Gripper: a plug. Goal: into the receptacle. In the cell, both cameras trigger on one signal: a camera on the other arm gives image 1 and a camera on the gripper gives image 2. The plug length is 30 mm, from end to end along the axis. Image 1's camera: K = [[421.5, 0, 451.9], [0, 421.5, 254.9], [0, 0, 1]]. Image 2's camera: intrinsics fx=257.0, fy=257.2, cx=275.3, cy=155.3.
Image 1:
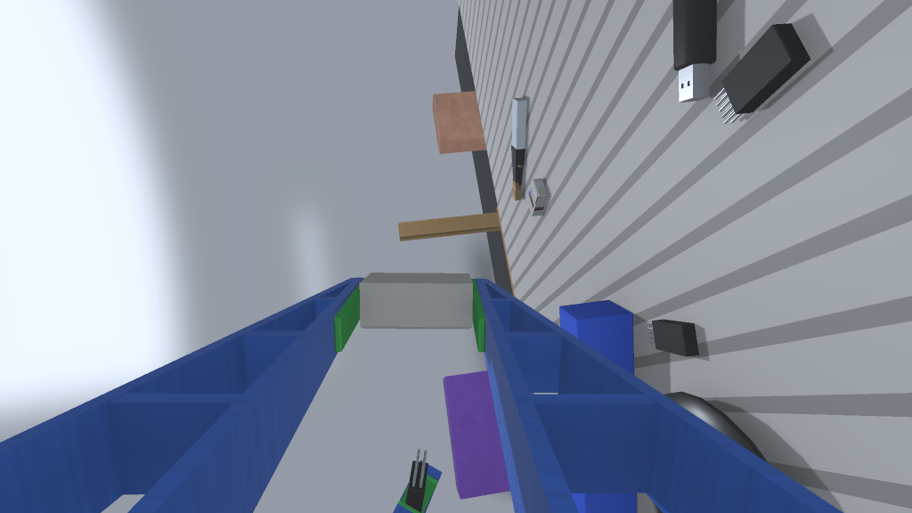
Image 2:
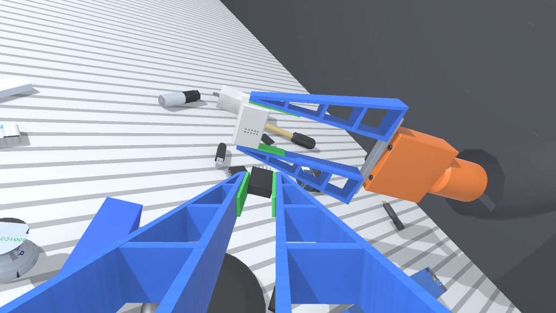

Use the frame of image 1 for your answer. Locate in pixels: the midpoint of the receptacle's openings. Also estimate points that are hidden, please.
(426, 322)

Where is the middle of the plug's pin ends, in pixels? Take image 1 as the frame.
(421, 460)

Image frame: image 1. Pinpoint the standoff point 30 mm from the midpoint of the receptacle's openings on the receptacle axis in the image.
(425, 401)

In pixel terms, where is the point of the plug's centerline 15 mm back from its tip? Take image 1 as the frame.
(415, 493)

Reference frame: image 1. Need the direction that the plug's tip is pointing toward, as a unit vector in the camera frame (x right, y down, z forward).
[0.16, -0.95, -0.28]

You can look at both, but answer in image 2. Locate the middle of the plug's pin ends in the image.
(262, 167)

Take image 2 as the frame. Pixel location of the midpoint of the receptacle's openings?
(251, 131)

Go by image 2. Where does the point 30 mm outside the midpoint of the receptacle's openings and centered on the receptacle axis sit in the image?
(253, 151)

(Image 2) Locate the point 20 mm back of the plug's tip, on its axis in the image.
(260, 182)

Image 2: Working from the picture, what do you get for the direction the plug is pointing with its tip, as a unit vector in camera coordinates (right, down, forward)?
[0.00, -0.40, 0.92]

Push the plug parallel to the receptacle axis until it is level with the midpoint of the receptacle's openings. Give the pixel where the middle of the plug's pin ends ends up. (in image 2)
(257, 131)

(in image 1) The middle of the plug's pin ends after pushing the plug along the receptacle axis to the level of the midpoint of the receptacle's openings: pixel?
(421, 325)

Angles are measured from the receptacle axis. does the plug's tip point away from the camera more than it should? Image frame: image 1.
no

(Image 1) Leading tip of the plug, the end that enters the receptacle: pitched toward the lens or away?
Toward the lens

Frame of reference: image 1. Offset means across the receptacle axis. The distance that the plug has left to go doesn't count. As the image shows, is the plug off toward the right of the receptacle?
No

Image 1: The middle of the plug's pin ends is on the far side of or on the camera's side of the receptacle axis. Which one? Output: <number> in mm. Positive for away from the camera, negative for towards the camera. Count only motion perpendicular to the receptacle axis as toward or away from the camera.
-5

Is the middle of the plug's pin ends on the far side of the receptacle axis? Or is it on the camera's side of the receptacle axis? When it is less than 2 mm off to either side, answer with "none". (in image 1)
Camera's side

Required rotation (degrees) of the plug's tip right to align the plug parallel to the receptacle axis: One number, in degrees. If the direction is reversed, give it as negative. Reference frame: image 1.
-8

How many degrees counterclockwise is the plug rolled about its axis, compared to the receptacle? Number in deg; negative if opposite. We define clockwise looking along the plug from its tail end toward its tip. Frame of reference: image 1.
2

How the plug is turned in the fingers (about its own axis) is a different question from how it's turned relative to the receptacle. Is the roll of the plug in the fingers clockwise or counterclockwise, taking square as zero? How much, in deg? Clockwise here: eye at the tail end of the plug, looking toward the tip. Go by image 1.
15 deg clockwise
